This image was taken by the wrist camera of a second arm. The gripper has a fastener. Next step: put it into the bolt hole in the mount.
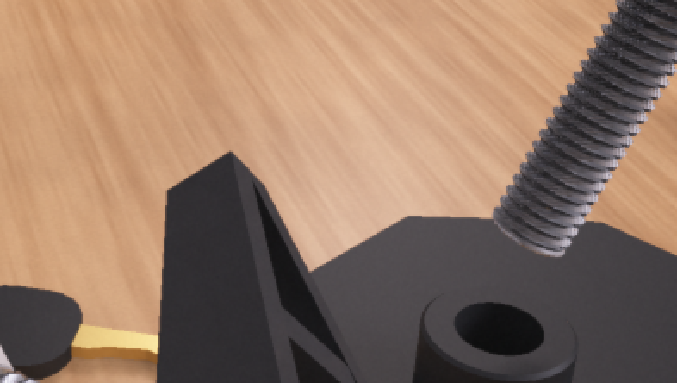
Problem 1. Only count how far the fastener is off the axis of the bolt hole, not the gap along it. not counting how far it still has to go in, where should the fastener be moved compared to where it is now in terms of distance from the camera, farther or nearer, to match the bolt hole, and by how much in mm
nearer, 3.6 mm
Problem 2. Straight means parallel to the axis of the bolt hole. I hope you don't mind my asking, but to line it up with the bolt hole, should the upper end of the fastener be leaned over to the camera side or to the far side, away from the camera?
Camera side
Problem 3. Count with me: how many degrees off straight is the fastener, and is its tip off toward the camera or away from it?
11 degrees, toward the camera.
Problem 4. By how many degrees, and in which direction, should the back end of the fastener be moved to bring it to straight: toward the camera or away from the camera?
11°, toward the camera
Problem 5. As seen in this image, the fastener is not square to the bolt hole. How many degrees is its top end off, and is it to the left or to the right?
20 degrees, to the right
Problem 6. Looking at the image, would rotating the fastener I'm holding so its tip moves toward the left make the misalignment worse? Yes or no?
Yes
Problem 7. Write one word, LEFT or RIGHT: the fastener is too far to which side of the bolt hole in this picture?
RIGHT
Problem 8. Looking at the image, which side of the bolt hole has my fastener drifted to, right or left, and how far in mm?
Right, 1.2 mm
